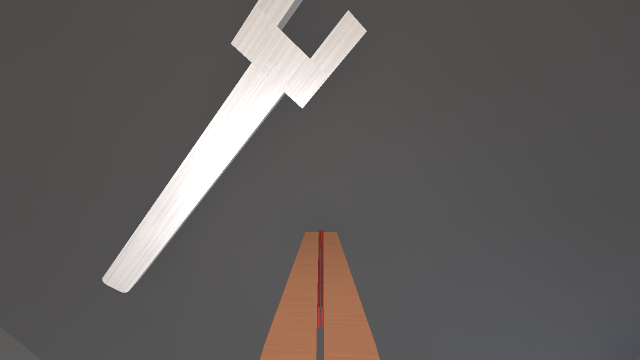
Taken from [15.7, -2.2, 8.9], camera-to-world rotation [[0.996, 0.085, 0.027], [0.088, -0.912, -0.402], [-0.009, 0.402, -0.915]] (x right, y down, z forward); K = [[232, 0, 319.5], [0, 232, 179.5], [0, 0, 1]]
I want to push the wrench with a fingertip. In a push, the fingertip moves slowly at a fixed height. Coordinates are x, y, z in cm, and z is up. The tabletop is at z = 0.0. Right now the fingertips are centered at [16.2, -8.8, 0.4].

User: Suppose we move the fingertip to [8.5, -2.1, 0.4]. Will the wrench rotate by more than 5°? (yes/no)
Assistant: yes
